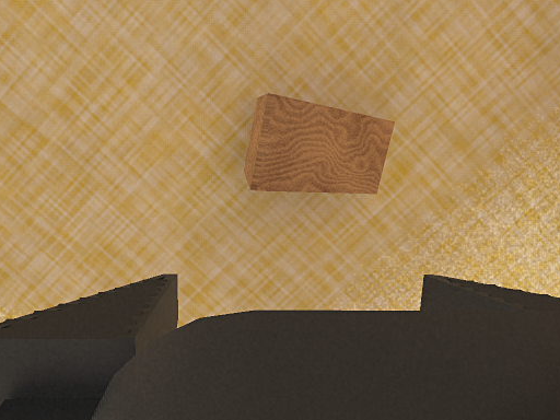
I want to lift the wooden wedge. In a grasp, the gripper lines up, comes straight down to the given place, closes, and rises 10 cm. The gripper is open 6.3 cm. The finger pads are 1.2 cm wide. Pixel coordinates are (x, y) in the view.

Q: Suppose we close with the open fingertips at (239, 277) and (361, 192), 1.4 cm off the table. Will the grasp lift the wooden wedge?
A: No.
